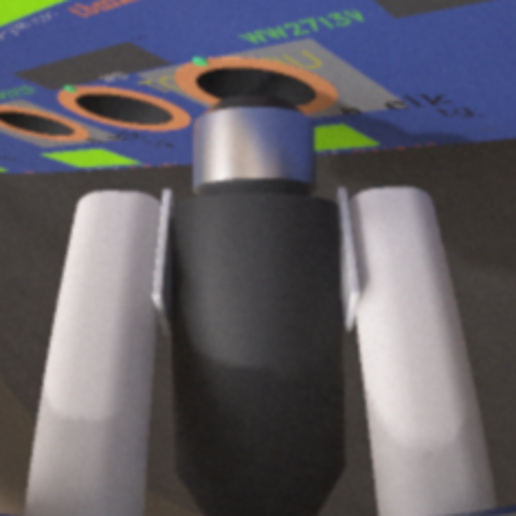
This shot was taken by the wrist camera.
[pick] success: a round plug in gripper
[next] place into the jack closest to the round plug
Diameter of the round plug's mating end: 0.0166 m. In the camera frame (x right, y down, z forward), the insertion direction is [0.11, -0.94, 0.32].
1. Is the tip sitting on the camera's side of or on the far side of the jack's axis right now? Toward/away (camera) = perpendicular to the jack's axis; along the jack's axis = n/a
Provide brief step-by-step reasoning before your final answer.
Tip at (253, 108), jack at (255, 89)
Gap along the axis ≈ 3.5 mm
Pushed straight in, it lands at (256, 85)
Its miss has a component of 3.9 px towards the camera
Scale that way ≈ 2.33 px/mm
Offset = 3.9 / 2.33 = 1.7 mm
Answer: camera's side
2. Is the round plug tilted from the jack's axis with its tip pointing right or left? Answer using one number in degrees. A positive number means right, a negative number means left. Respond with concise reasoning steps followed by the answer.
Tip at (253, 108)
50 mm back along its center line: (260, 478)
If it were straight, that would be at (209, 474)
The difference has a component of 50.6 px right
At about 7.79 px/mm, that's 50.6 / 7.79 = 6.5 mm
Its rear end leans asin(6.5 / 50) = 7° that way, so its tip points left
Answer: -7
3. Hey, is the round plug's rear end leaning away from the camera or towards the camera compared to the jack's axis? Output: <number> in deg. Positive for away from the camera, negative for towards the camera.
-1
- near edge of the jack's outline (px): (258, 67)
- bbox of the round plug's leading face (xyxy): [212, 95, 295, 121]
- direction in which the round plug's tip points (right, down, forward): [-0.02, -0.94, 0.33]
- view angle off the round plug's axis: 72 degrees
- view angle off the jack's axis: 71 degrees
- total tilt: 8 degrees
